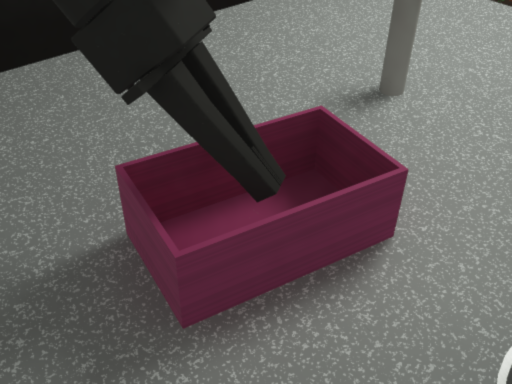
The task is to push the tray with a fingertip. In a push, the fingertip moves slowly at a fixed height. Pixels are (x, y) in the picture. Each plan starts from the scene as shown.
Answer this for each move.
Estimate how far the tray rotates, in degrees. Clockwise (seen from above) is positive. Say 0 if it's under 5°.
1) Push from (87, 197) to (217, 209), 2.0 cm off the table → -19
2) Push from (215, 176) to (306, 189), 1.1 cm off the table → 24
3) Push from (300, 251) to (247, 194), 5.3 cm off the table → 22
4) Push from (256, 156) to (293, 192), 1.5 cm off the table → 21
